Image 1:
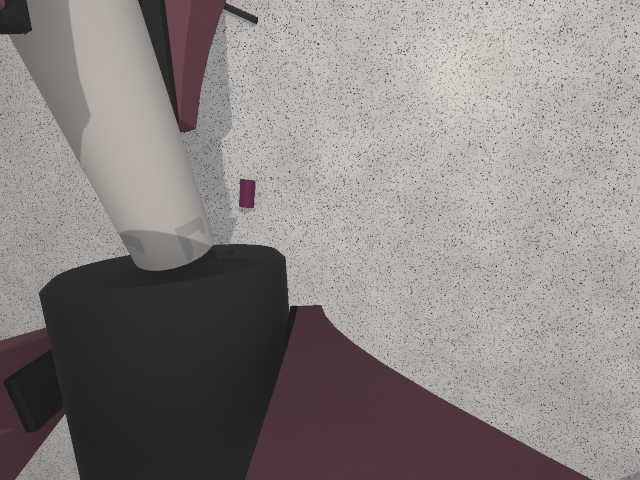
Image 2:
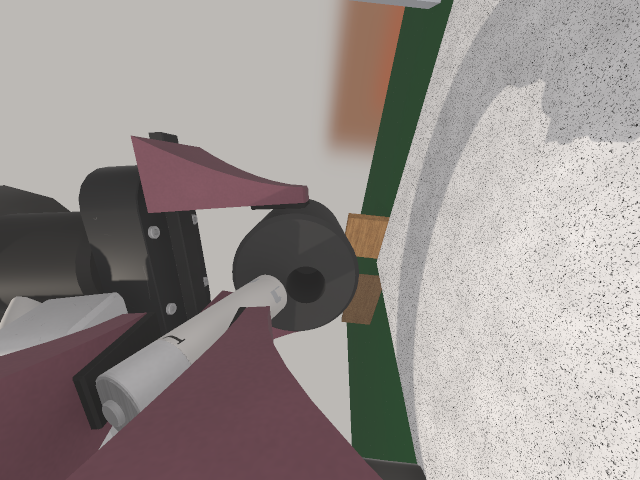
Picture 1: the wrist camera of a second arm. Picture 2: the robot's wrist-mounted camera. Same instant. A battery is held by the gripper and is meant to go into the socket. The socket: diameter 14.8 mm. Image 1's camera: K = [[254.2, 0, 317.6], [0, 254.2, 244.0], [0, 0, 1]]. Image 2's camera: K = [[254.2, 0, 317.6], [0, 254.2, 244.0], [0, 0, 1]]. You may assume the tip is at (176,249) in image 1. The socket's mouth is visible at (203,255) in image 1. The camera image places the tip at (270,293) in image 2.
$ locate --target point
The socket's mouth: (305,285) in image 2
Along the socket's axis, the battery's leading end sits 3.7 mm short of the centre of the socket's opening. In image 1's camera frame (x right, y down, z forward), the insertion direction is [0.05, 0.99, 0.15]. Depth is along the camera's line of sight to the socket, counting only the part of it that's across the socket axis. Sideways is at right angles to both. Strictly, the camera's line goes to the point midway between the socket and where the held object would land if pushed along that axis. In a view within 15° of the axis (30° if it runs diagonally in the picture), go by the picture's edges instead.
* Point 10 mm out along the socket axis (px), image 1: (199,214)
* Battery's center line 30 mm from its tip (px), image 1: (97,62)
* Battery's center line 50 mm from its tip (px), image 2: (117,410)
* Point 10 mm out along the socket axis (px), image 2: (305,298)
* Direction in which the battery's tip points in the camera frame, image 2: [0.39, -0.26, 0.89]
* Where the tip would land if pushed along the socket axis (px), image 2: (271,288)
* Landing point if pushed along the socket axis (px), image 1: (179,267)
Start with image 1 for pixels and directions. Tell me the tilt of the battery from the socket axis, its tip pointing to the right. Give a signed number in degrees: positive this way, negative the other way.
11
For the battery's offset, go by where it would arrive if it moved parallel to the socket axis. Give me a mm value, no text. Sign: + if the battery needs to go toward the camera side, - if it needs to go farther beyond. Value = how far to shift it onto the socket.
-12
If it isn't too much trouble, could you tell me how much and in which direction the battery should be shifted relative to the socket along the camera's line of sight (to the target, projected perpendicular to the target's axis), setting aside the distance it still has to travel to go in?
12 mm away from the camera
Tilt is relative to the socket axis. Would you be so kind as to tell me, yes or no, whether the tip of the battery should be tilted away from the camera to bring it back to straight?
No
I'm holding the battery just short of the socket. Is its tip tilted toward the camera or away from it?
Away from the camera.
